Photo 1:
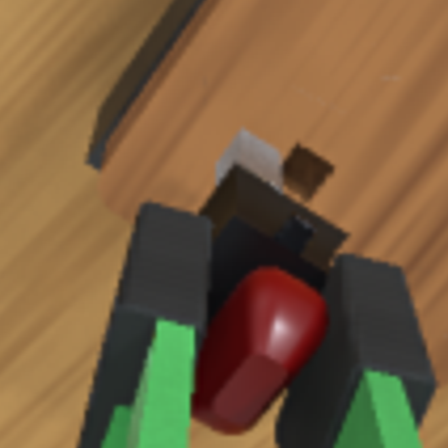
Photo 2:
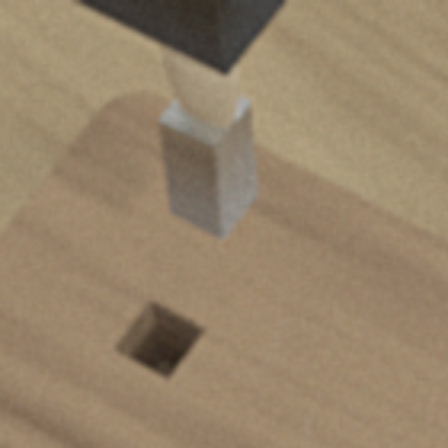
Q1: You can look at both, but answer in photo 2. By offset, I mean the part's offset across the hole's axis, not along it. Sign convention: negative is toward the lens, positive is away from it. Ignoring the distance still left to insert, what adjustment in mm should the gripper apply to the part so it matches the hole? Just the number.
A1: -9.6
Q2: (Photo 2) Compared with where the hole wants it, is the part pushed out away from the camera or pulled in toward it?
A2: Pushed out
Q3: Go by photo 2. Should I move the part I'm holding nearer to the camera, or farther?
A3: I should move it nearer.
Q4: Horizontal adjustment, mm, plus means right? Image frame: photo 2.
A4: -9.4 mm
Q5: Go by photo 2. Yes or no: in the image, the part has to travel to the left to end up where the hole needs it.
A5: Yes
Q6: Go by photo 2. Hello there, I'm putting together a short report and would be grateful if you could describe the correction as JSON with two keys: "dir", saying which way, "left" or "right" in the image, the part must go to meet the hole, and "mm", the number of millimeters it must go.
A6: {"dir": "left", "mm": 9.4}
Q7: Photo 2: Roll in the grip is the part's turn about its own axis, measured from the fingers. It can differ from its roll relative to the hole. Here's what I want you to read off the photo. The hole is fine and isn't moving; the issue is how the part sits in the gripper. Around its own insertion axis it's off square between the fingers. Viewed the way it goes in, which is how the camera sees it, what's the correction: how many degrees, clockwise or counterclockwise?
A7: 18 degrees counterclockwise
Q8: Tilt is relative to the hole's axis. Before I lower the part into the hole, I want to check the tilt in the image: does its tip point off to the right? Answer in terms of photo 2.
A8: No
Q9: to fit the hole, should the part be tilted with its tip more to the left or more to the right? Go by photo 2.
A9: right
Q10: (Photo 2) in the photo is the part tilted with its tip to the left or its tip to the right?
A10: left
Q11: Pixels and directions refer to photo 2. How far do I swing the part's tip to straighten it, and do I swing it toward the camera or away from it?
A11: 2°, away from the camera
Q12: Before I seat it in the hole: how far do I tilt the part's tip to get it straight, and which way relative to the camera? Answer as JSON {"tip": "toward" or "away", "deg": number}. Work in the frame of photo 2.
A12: {"tip": "away", "deg": 2}
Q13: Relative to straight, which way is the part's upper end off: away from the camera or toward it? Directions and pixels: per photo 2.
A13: Its upper end is off away from the camera.
